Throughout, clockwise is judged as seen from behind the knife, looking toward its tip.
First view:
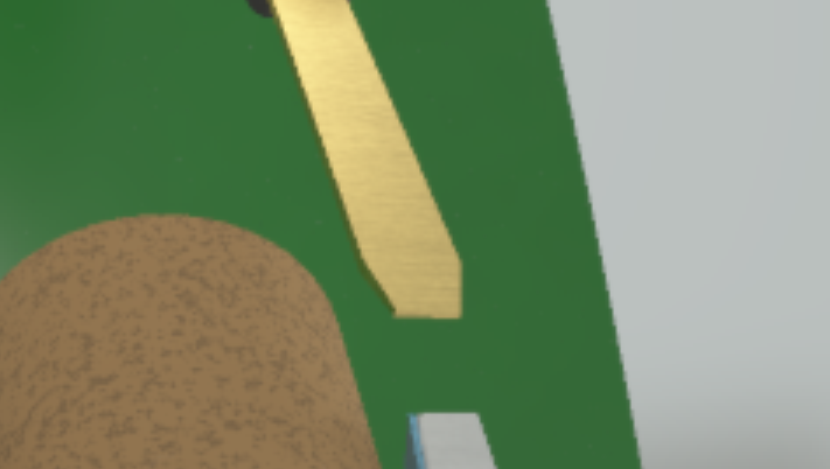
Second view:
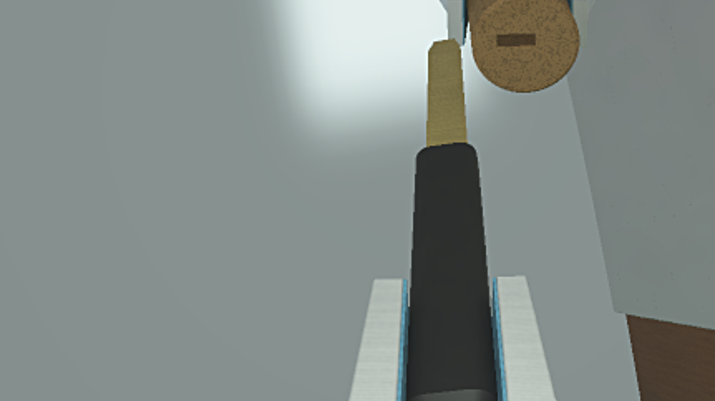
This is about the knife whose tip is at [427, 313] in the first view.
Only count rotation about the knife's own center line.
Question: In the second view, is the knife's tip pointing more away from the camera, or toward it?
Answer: Away
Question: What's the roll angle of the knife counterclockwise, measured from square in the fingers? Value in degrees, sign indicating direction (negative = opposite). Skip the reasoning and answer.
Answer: 8
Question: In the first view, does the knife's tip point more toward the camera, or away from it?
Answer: Toward
